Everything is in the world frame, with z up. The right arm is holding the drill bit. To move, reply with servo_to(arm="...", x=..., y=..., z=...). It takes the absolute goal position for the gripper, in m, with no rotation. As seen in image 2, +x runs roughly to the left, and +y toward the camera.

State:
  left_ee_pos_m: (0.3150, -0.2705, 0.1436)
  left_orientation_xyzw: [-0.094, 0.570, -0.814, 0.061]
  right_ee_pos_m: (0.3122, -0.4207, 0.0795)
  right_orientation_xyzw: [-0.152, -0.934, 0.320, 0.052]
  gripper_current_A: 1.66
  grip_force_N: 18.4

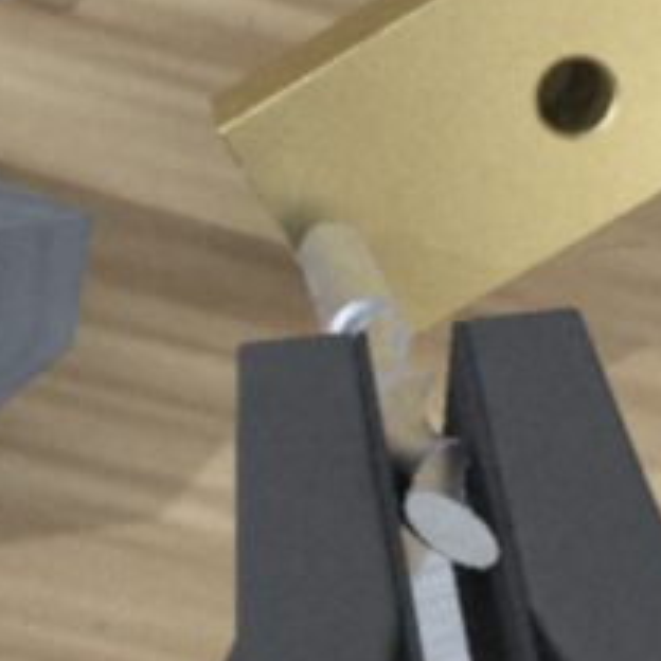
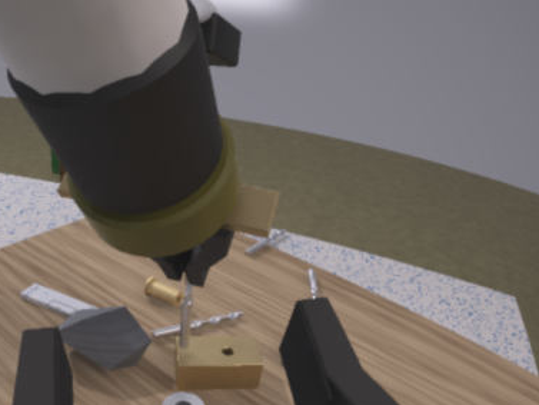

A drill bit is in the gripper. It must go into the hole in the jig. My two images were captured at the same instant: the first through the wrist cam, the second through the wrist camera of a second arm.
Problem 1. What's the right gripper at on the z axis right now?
0.0795
